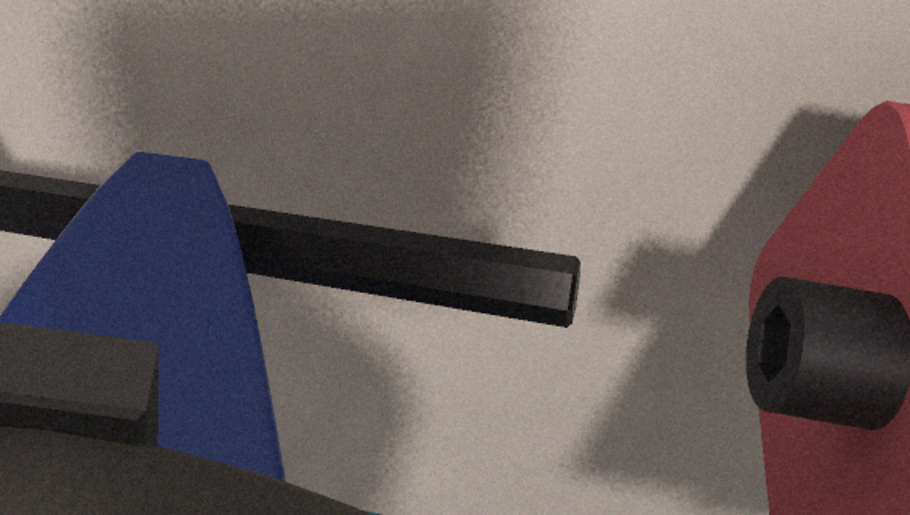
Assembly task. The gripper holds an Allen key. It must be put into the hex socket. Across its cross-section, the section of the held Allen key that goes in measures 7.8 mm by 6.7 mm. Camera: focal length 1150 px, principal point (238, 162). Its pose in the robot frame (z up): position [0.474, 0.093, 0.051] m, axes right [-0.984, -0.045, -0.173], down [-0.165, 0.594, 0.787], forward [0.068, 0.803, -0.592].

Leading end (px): (576, 292)
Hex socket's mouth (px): (773, 343)
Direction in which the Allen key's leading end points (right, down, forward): [0.93, 0.13, -0.35]
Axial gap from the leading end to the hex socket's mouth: 19 mm
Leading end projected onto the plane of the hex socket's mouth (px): (756, 323)

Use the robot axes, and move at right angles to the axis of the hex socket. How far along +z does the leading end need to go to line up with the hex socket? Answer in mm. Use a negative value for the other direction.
4

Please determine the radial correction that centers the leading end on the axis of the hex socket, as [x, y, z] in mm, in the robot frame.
[0.0, -3.4, 4.2]

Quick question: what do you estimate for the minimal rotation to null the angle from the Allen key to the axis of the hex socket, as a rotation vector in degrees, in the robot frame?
[0, -8, -14]

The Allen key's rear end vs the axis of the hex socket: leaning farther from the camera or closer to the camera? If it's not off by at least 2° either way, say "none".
Farther

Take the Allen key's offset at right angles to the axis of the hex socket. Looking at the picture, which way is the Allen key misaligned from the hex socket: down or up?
Up

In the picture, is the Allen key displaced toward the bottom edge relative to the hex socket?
No

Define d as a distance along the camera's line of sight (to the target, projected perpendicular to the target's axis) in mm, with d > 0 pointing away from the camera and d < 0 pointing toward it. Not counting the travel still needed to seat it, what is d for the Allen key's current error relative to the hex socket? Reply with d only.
5
